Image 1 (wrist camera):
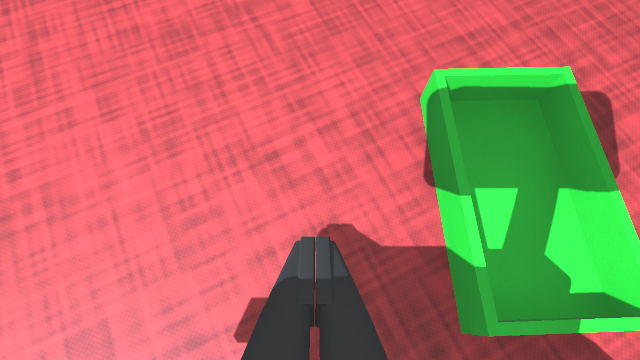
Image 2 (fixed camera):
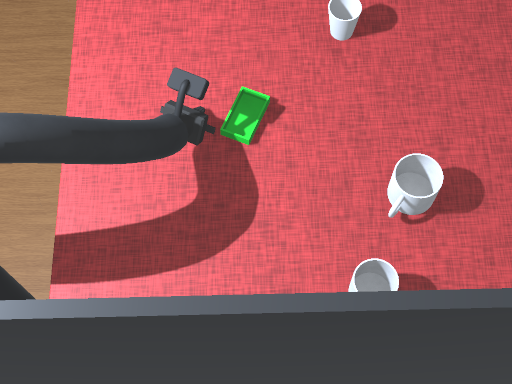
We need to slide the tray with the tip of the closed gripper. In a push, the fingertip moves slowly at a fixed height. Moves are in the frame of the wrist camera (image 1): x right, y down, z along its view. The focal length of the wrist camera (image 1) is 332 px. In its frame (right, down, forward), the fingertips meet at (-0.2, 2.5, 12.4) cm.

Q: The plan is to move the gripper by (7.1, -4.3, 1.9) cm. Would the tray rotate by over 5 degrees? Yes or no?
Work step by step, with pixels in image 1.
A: The push goes from (315, 247) to (481, 138).
In image 1, it goes mostly right.
The center of mass is at (515, 191). Projected to the push's height, it's at (524, 186).
The push's line passes above the center of mass.
Pushing right, above the center of mass, turns it clockwise.
Answer: Yes
